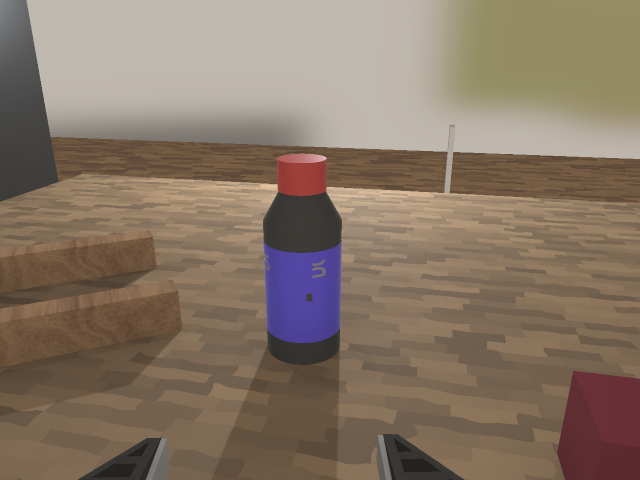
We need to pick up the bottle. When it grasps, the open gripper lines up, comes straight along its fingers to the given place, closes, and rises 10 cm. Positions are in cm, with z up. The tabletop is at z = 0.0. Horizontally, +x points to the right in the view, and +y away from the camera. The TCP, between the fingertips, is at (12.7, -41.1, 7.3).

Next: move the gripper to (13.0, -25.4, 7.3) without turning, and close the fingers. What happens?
It slips out as the fingers close.
